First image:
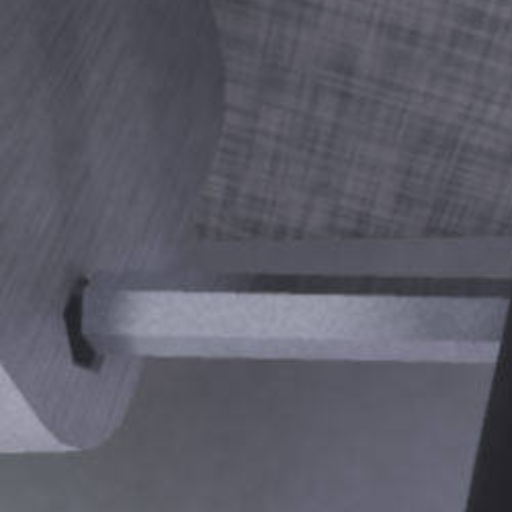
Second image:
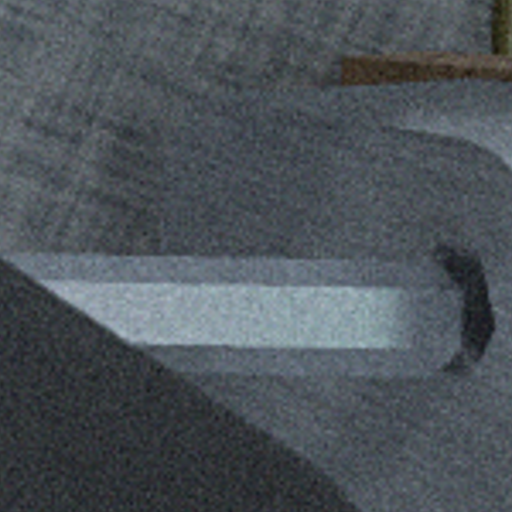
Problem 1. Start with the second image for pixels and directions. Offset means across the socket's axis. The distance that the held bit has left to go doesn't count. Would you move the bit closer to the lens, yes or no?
Yes
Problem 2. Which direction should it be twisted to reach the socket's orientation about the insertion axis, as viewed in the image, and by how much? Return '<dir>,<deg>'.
counterclockwise,17.2
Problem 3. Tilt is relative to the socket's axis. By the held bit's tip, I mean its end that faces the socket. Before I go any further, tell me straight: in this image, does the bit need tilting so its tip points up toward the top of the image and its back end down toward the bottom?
Yes
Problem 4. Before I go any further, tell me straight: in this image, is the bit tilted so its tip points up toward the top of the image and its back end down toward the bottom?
No
